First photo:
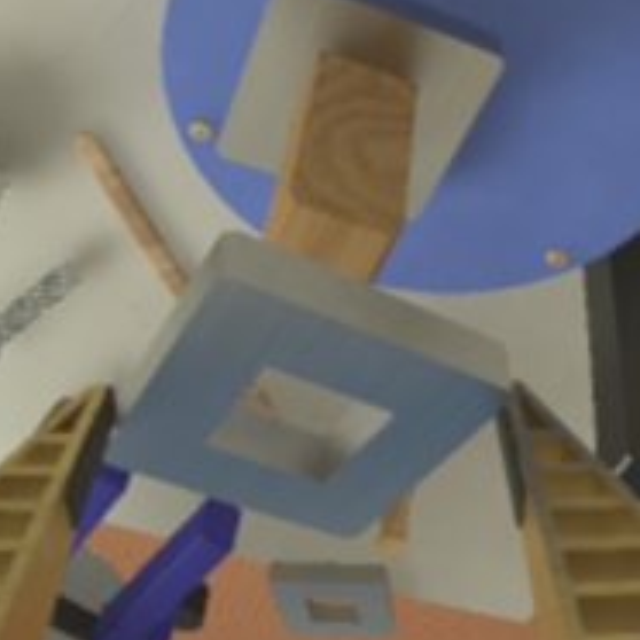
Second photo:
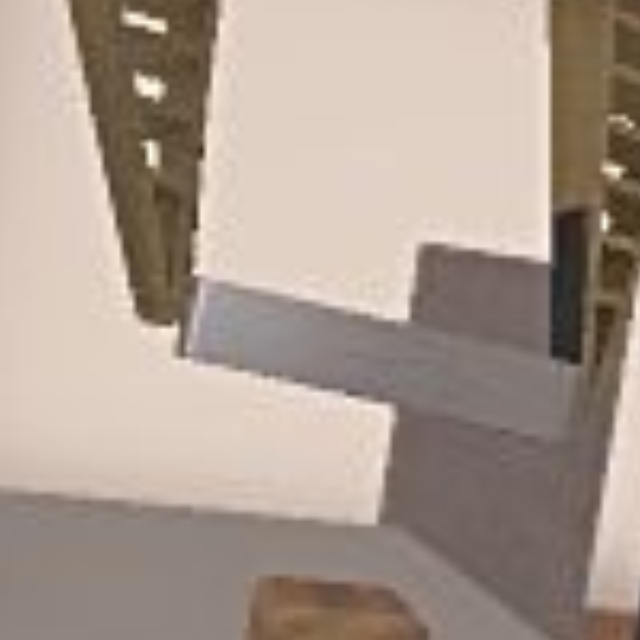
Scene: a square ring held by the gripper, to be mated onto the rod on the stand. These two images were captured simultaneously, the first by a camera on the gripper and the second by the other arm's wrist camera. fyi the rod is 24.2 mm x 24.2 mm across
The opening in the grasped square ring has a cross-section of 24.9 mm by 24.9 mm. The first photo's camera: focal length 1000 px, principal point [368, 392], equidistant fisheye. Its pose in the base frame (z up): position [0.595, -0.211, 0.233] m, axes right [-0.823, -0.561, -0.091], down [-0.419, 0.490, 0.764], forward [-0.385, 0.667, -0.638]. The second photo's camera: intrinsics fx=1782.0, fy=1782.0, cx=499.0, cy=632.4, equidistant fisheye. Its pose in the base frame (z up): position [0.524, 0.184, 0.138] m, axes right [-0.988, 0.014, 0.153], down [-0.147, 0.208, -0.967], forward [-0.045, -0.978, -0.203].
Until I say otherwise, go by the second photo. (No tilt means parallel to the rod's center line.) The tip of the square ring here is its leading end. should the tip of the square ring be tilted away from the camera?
yes
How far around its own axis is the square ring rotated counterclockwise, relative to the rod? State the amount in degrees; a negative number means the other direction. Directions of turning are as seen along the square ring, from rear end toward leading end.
-10
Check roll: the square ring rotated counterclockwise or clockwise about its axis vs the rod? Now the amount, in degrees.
Clockwise, 10 degrees
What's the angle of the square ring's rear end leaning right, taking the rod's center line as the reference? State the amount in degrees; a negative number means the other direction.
+5
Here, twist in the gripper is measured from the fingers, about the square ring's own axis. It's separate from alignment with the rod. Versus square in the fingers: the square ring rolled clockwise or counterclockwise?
Clockwise
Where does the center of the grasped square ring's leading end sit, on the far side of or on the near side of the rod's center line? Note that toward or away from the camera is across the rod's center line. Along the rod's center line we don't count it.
Near side
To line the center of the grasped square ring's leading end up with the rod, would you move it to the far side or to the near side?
Far side
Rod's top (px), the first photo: [325, 254]
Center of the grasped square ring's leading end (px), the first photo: [299, 381]
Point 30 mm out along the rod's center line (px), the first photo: [306, 365]
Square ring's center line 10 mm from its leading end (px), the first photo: [297, 424]
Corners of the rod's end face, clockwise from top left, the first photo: [294, 203], [390, 236], [355, 301], [264, 271]
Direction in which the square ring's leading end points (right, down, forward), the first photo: [-0.01, -0.77, 0.64]
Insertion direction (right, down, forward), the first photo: [0.09, -0.76, 0.64]
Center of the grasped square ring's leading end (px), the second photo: [372, 393]
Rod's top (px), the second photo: [341, 595]
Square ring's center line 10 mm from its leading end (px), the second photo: [387, 328]
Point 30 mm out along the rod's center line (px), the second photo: [368, 402]
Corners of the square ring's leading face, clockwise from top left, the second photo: [170, 355], [207, 349], [535, 426], [574, 449]
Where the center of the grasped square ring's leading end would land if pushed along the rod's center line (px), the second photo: [342, 599]
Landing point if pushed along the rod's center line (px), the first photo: [320, 264]
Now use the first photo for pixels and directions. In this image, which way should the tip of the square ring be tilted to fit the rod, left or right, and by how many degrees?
Right, 6 degrees
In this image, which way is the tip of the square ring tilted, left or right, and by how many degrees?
Left, 6 degrees
